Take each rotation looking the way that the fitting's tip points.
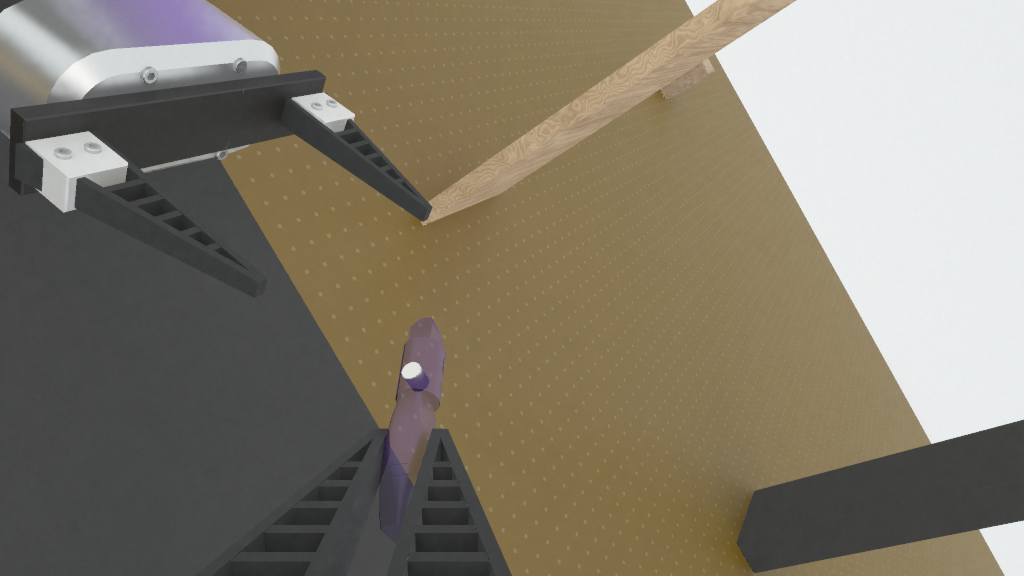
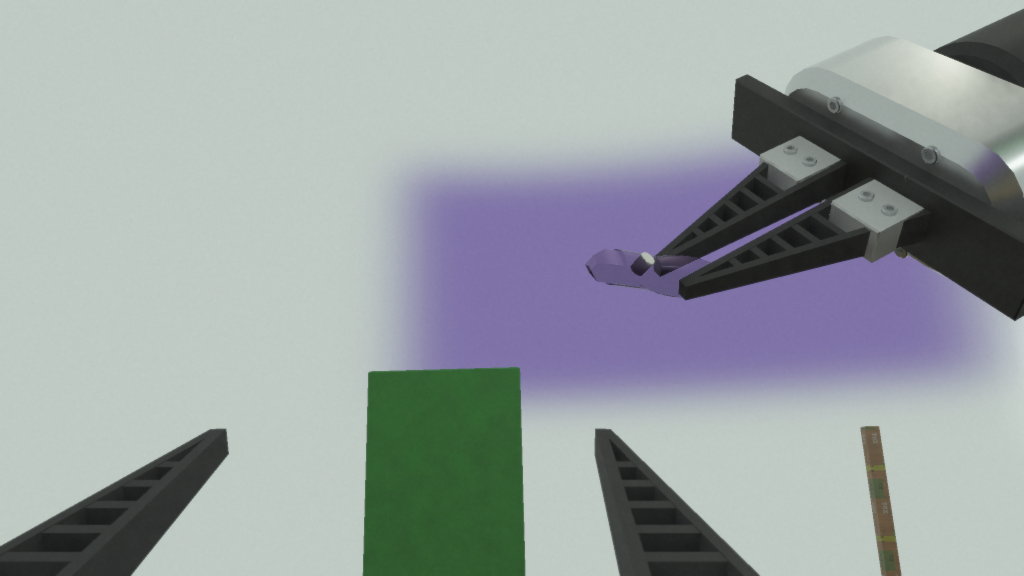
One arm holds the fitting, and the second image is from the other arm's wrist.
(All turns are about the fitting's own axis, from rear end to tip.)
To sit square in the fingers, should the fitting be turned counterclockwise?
no

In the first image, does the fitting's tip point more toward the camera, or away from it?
away

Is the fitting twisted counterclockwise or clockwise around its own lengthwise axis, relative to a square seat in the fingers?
counterclockwise
